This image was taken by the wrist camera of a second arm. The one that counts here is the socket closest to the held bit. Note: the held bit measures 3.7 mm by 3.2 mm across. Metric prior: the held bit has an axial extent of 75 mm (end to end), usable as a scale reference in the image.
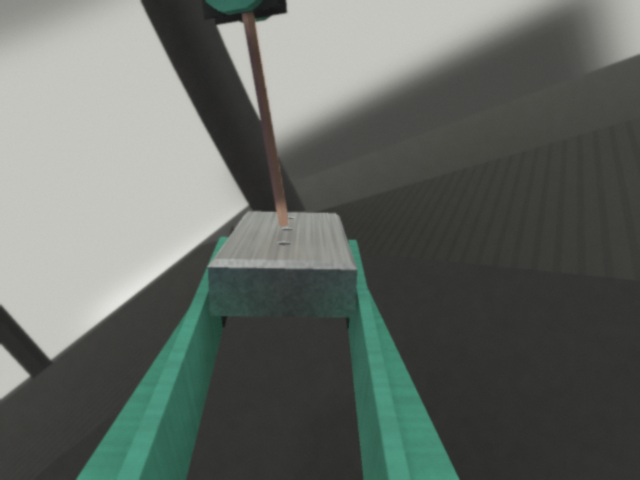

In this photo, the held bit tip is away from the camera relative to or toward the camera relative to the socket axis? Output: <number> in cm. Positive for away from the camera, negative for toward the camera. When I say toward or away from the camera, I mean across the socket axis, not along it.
-0.4
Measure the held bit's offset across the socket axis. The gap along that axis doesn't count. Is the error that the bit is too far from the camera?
No
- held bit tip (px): [284, 224]
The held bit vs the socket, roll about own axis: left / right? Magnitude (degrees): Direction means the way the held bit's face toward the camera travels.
Unclear from this view: probably between 29.0° left and 15.0° right. A closer look or another angle would help.
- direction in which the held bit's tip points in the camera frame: [0.12, 0.90, 0.43]
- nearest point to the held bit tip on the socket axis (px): [287, 222]
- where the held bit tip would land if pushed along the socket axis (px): [284, 231]
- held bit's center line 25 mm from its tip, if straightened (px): [284, 150]
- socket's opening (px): [287, 228]
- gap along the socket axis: 0.2 cm
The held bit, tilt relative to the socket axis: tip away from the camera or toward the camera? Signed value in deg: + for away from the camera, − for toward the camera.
9.7
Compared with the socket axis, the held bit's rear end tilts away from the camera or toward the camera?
toward
